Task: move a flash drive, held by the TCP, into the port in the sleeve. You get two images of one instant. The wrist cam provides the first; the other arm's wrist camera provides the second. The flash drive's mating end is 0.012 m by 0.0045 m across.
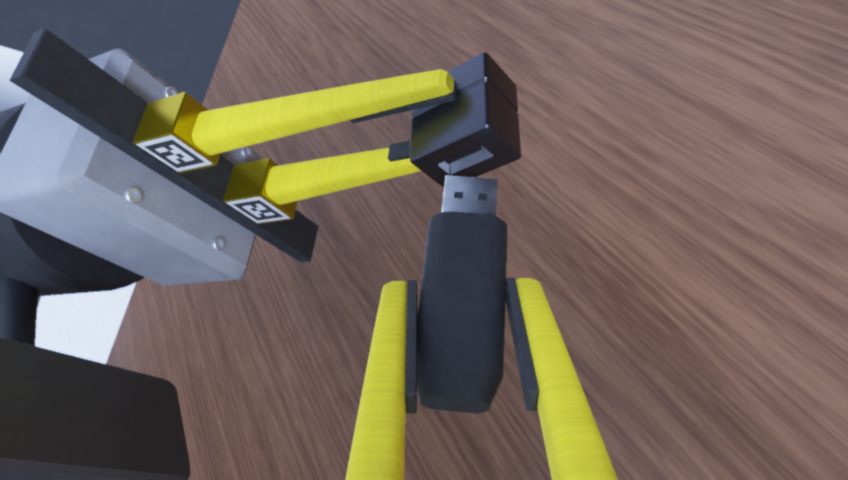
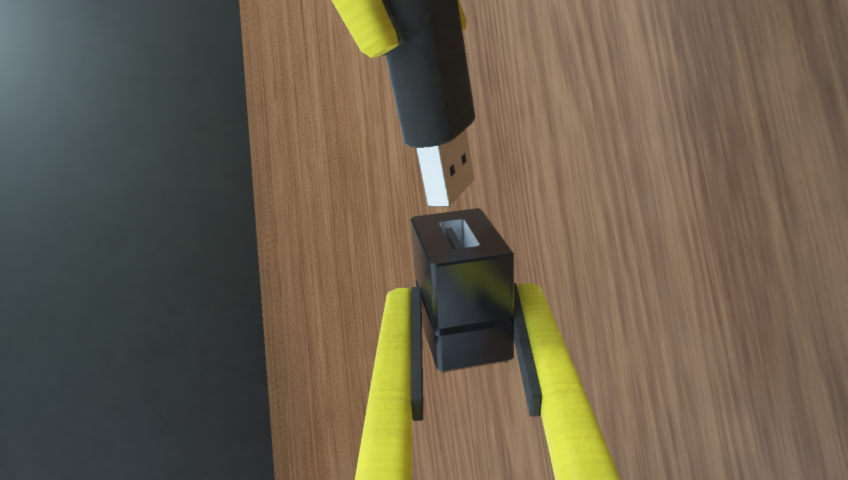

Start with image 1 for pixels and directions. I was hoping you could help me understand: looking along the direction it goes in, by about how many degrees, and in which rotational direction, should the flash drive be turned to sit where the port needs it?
37° counterclockwise
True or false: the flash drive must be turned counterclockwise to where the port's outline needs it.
True
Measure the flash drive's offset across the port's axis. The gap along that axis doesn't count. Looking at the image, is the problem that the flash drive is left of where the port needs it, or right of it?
It's right of it.
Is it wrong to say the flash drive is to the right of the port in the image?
No
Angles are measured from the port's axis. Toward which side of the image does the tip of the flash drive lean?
Right
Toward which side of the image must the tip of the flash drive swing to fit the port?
Left
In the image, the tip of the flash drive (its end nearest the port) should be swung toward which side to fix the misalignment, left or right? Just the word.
left
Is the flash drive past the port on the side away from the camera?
No
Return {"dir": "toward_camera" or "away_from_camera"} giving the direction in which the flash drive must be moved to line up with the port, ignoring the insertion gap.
{"dir": "away_from_camera"}
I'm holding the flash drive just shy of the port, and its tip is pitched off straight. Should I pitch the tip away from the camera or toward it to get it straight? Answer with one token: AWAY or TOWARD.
TOWARD
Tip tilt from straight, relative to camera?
6° away from the camera.
